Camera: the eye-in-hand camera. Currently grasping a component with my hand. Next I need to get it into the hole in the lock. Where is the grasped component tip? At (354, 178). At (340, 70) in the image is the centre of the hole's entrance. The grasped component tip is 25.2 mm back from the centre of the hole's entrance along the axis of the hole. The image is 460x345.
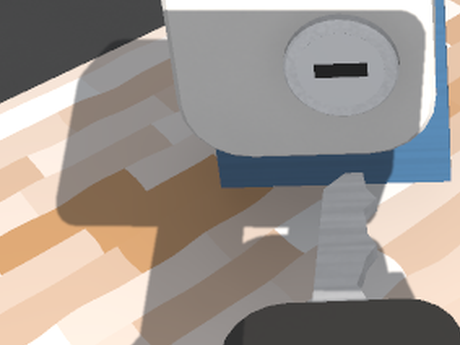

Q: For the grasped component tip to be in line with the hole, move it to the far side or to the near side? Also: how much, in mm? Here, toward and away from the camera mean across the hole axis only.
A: 1 mm to the far side
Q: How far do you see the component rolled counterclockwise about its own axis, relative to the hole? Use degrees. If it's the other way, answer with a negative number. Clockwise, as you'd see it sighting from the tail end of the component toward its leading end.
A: 0.0
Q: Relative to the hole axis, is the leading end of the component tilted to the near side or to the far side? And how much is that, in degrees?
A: 0.5 degrees to the far side
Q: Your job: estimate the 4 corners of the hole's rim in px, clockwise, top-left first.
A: (313, 64), (367, 62), (368, 76), (314, 78)
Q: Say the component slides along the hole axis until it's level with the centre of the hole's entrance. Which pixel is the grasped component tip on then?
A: (364, 67)
